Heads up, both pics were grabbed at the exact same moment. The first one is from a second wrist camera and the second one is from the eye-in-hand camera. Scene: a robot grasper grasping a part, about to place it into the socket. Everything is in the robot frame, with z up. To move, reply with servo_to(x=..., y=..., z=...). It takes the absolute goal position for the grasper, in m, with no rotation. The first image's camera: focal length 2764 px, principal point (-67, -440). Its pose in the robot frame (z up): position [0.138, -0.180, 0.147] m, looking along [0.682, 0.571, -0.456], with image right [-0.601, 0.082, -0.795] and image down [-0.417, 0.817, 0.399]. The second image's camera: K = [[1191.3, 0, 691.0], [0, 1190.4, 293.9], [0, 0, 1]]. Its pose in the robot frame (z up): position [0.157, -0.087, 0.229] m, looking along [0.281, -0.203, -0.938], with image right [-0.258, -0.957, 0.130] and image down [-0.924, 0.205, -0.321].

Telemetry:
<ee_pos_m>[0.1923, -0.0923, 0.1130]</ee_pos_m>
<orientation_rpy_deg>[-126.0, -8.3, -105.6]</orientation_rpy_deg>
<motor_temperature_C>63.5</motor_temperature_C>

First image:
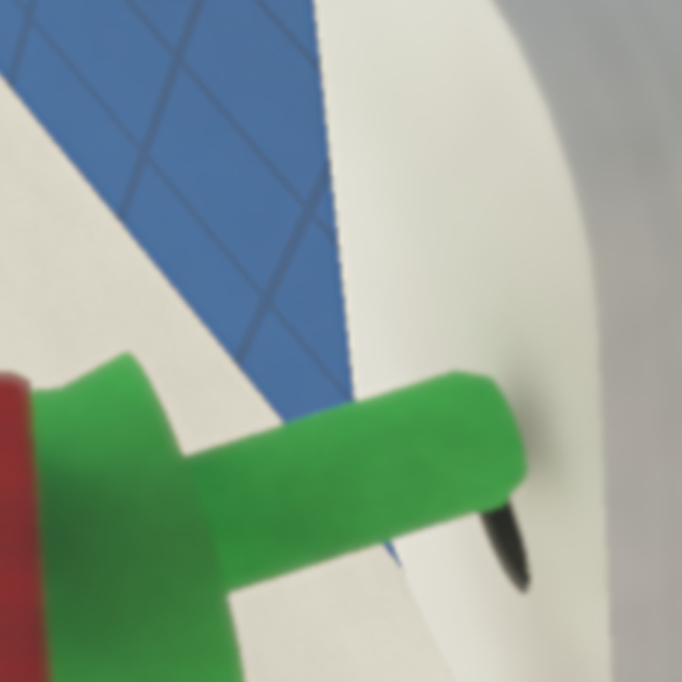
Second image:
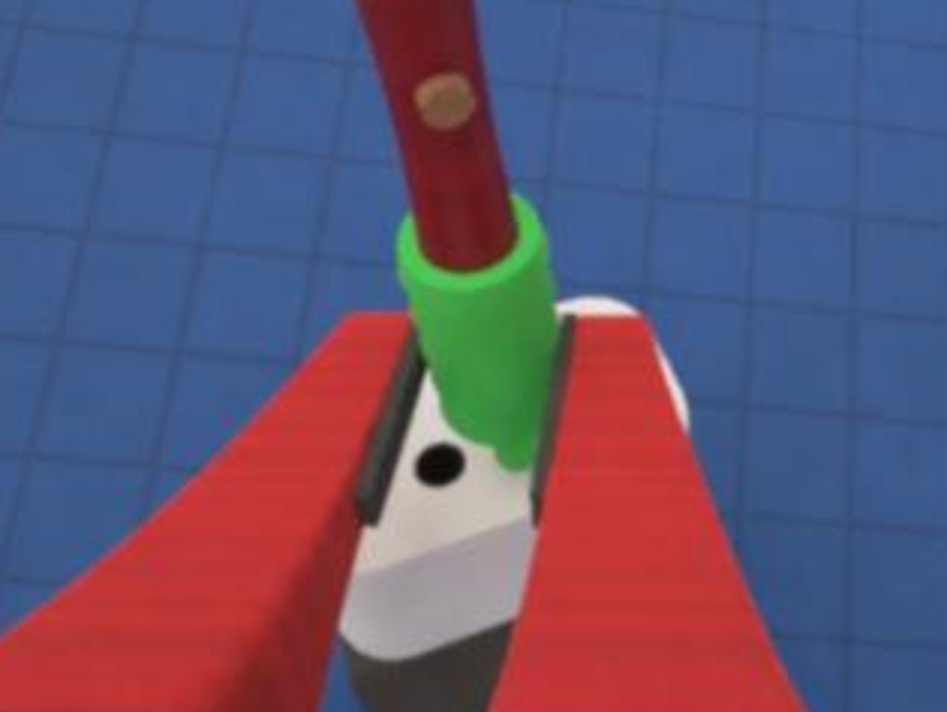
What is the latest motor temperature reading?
63.5 C
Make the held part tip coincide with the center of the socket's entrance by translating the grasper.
servo_to(x=0.1938, y=-0.0836, z=0.1113)
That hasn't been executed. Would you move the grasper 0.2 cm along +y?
servo_to(x=0.1923, y=-0.0903, z=0.1130)
